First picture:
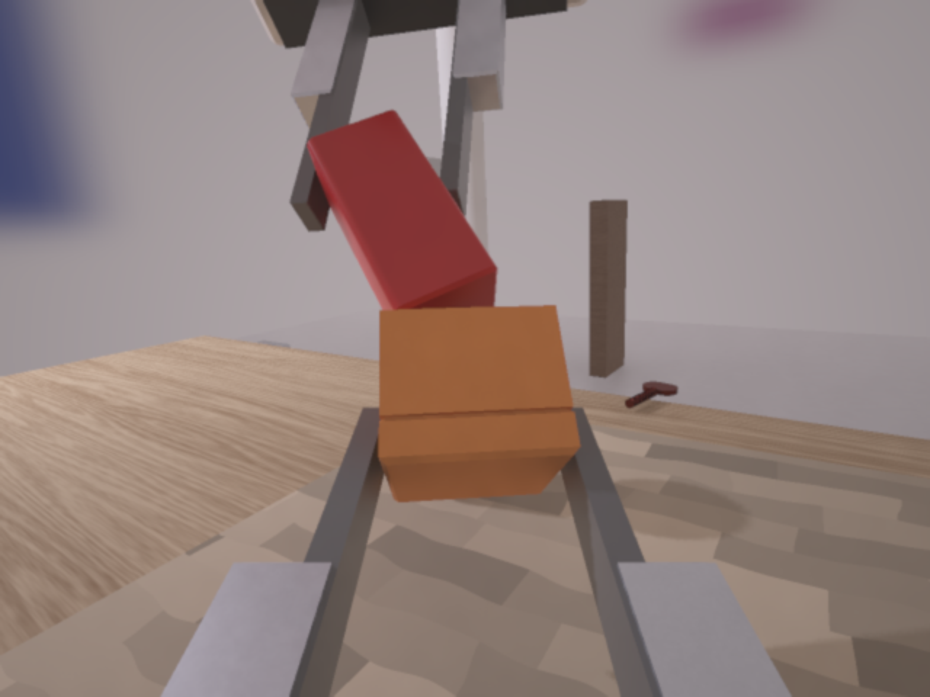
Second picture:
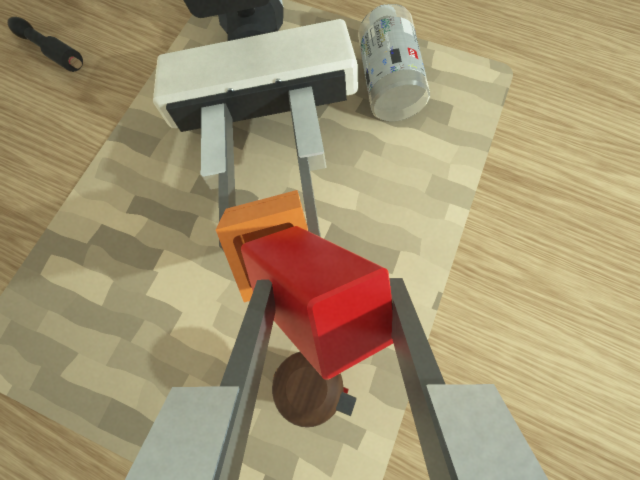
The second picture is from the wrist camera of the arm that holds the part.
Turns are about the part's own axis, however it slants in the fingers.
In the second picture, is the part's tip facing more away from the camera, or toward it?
Away

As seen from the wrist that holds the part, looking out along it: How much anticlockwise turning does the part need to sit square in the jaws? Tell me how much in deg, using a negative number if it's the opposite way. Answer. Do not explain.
-10

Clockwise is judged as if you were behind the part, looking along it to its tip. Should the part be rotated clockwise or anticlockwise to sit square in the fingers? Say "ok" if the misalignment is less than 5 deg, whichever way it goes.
Clockwise
